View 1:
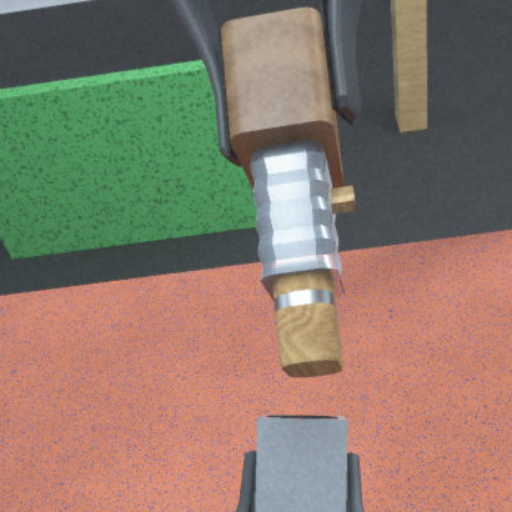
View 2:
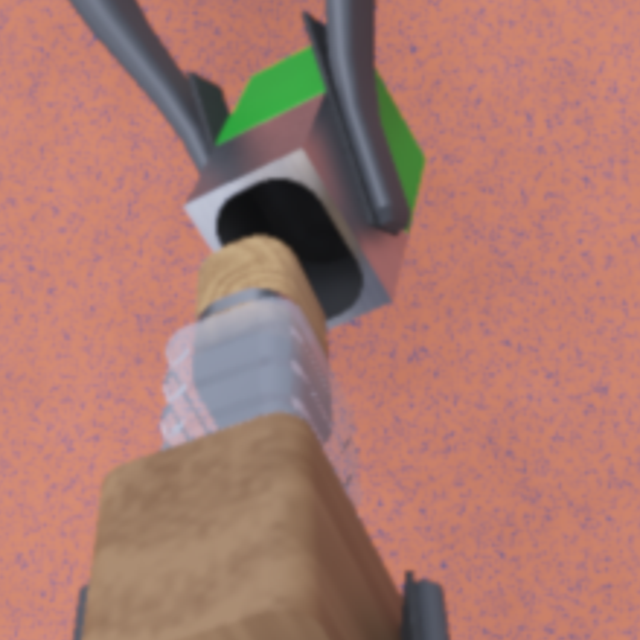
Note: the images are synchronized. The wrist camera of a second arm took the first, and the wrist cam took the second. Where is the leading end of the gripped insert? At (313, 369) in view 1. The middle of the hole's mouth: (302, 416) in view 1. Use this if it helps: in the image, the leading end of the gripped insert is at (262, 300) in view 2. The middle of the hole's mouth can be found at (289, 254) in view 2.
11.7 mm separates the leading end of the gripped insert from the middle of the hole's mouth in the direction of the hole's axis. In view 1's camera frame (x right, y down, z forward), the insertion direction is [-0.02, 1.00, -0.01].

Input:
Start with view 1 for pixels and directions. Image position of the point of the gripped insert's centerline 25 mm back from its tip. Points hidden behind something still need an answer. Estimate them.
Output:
(303, 272)
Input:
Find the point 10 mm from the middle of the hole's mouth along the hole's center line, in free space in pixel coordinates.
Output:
(303, 375)
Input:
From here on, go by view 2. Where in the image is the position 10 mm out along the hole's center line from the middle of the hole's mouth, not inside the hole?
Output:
(277, 286)
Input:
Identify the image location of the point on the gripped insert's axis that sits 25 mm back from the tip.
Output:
(263, 407)
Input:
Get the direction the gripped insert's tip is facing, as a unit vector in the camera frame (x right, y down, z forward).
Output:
[-0.03, -0.62, 0.78]
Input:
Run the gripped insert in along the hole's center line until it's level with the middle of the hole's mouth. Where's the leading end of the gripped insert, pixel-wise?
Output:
(277, 262)
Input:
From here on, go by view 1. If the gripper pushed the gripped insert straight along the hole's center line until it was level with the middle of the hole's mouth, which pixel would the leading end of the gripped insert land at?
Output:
(312, 416)
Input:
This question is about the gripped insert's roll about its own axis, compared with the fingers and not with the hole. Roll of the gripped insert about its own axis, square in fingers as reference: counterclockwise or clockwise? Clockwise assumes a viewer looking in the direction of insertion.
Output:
counterclockwise
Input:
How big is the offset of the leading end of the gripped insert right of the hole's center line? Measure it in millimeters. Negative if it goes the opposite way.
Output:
2.3
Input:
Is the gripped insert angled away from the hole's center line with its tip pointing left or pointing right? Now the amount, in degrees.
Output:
7° right
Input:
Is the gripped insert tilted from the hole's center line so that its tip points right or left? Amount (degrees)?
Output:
7° right
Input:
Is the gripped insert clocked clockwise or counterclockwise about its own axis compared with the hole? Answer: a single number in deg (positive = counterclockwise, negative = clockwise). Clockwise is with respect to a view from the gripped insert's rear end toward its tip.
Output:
-8
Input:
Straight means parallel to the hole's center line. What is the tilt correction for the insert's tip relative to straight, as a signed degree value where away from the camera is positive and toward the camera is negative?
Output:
+9°
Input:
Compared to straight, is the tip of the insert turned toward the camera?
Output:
Yes
